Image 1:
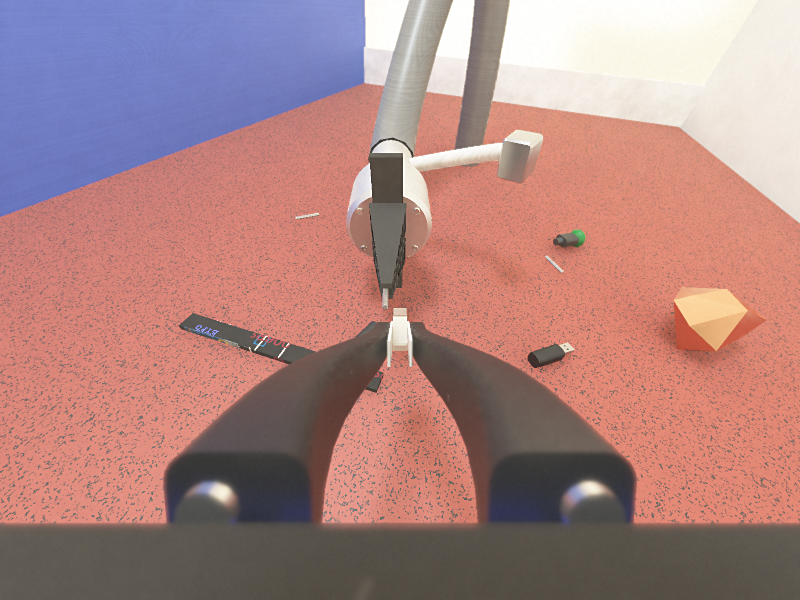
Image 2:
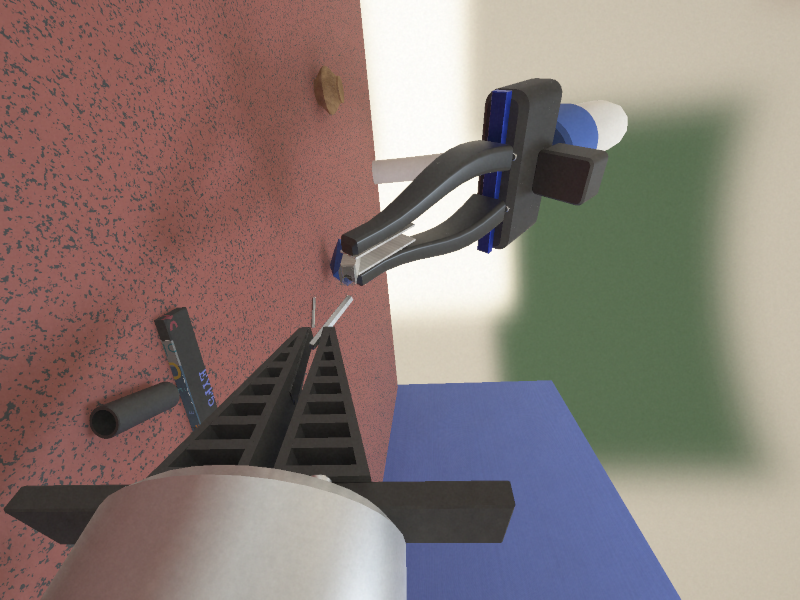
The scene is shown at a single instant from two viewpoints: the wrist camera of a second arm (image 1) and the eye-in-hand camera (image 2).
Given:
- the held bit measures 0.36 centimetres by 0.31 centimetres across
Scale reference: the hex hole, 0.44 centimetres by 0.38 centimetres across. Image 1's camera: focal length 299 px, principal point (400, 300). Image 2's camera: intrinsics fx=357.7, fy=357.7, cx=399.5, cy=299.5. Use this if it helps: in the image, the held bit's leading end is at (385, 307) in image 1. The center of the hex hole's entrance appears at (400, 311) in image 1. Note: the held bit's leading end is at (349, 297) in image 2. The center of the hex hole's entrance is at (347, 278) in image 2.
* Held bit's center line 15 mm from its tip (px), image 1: (385, 296)
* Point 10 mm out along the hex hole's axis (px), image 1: (400, 298)
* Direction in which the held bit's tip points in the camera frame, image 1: [0.03, 0.43, -0.90]
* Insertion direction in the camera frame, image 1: [0.00, 0.73, -0.68]
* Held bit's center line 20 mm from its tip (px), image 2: (326, 328)
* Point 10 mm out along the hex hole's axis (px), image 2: (344, 292)
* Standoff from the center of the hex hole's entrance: 2.9 mm
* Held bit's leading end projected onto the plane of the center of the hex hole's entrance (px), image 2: (350, 294)
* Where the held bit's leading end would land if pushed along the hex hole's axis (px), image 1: (385, 311)

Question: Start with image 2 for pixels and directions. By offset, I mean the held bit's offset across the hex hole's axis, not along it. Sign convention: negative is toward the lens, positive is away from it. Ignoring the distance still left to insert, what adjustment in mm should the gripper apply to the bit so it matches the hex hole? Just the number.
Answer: -7.8

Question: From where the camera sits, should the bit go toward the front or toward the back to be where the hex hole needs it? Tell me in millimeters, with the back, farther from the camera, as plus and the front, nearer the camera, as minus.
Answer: -7.8 mm

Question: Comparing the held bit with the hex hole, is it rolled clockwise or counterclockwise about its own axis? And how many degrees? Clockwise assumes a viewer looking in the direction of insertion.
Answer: Unclear from this view: probably between 7 deg counterclockwise and 42 deg counterclockwise. A closer look or another angle would help.

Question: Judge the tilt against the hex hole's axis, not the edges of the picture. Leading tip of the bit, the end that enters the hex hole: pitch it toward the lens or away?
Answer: Away

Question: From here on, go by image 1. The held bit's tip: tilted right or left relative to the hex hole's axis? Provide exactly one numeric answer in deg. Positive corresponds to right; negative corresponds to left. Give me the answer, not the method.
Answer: 1

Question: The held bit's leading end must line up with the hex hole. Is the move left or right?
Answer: Right

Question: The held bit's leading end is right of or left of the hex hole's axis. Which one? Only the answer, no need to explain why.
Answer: Left
